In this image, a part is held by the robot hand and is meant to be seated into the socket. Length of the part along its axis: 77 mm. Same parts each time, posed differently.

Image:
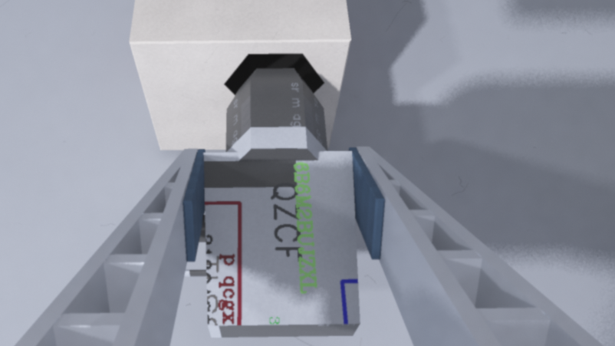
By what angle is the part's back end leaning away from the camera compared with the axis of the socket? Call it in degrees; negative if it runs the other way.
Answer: 0
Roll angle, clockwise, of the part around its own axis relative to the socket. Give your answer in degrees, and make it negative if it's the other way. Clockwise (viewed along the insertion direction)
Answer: 0

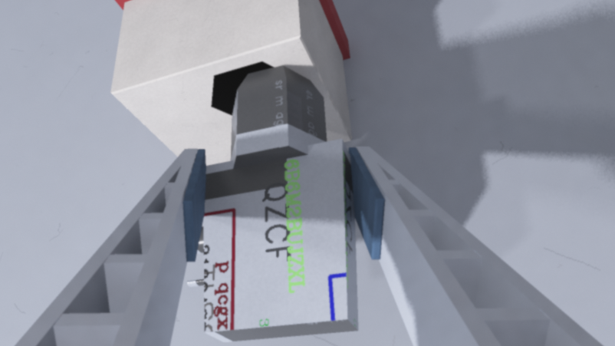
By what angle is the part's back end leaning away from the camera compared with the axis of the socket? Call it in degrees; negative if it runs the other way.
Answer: 1
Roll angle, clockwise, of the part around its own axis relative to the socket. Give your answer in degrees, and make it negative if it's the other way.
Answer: 2
